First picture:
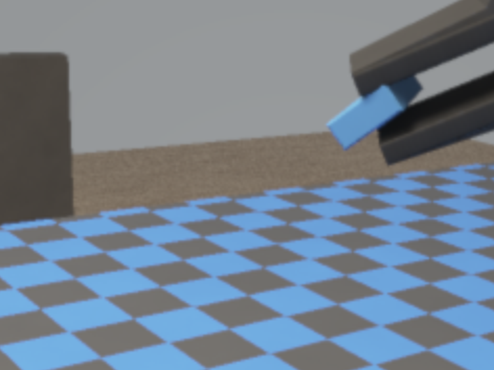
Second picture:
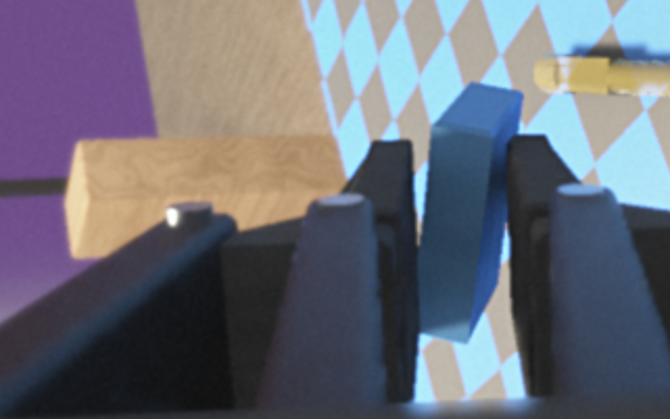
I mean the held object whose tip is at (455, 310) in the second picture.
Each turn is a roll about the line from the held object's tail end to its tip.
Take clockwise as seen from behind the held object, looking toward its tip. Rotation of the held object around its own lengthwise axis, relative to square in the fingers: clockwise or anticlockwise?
Clockwise
